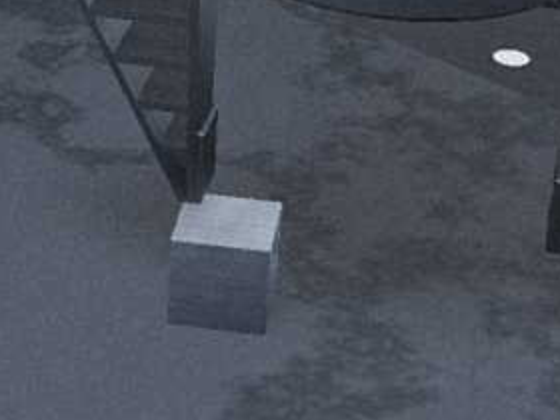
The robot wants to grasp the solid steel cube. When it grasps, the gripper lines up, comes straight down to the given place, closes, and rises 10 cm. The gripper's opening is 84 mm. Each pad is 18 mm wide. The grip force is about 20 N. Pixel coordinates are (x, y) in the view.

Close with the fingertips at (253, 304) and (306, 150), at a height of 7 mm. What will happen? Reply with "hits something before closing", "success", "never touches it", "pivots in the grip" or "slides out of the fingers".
hits something before closing
